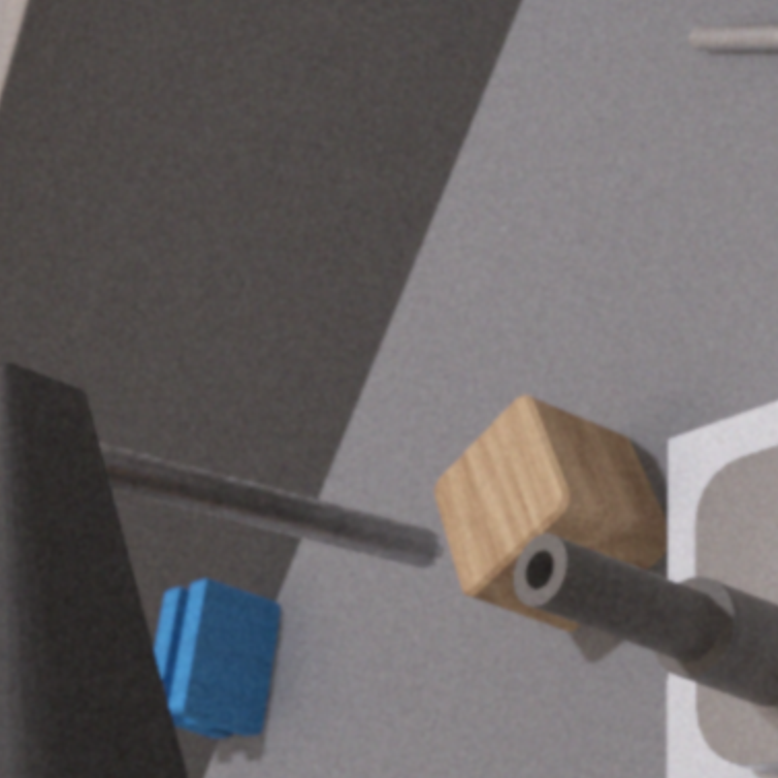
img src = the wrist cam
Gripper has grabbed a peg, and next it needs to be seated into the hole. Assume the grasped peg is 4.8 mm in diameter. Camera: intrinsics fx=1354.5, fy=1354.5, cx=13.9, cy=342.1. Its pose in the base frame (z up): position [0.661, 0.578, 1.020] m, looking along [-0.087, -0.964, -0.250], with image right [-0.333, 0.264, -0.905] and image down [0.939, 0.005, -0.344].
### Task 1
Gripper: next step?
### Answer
Swing the peg's tail end 5 degrees up in the image and 3 degrees towards the camera, pivoting on its tip. Move the peg 2.2 mm up in the image and 2.9 mm away from the camera. Then slide it straight in.
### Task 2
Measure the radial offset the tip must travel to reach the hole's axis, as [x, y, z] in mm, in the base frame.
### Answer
[-2.4, -2.8, 0.0]
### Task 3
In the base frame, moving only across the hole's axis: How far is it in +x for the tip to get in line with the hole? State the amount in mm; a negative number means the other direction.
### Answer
-2.4
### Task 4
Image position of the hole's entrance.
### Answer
[539, 569]
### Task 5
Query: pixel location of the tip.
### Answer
[439, 552]
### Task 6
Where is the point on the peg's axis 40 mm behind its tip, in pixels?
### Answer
[127, 471]
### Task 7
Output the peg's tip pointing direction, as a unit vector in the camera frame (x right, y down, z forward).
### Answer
[0.95, 0.26, 0.20]
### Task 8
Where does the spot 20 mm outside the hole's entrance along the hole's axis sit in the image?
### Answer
[405, 519]
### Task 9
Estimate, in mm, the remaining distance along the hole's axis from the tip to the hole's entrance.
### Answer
16.0 mm
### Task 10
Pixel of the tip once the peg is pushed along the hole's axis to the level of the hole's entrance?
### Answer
[548, 592]
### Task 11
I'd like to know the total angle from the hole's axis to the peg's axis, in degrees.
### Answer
6 degrees
